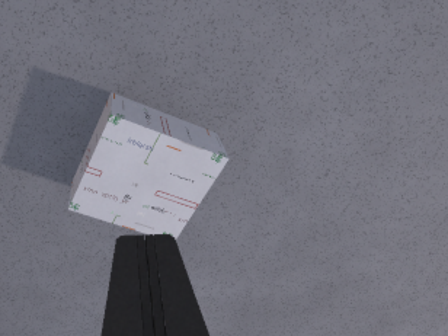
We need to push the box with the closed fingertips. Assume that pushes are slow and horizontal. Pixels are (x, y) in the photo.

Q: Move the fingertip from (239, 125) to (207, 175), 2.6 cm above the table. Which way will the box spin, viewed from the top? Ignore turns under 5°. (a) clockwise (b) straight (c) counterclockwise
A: a
